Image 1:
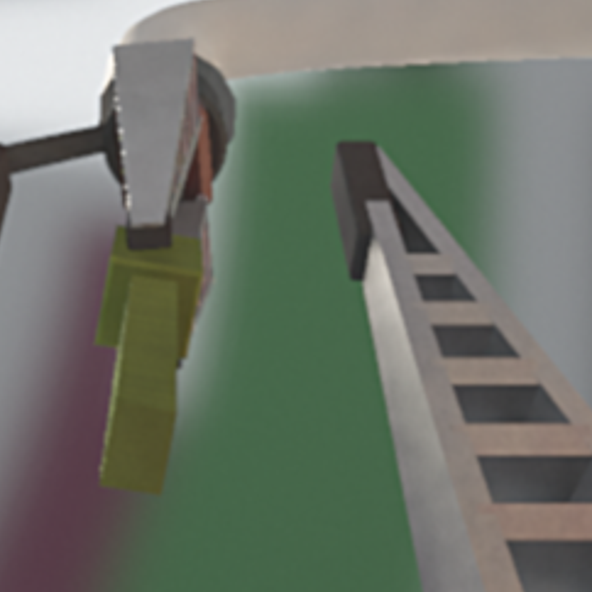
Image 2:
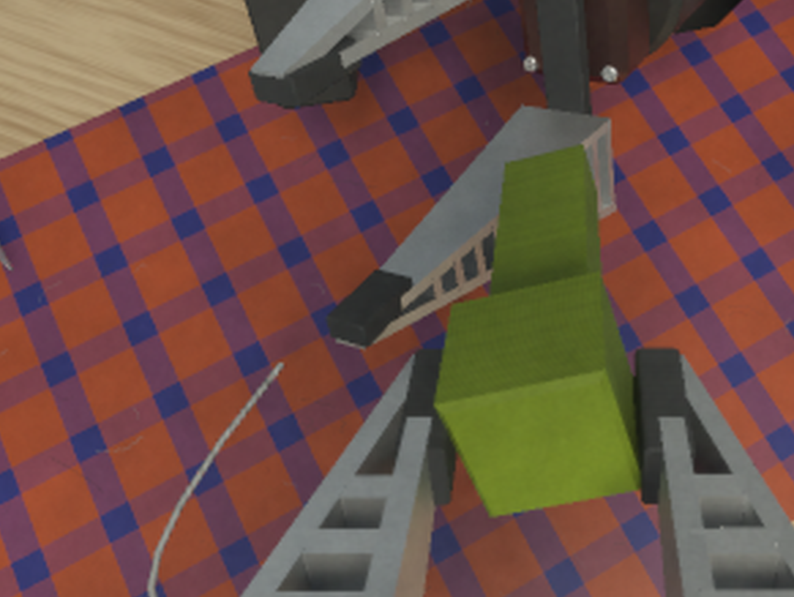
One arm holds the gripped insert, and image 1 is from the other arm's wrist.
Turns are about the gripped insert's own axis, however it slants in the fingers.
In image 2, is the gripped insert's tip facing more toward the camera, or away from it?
away
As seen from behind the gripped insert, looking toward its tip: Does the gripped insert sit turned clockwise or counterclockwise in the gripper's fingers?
counterclockwise
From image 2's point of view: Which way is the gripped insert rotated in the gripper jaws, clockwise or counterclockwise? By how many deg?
counterclockwise, 15°
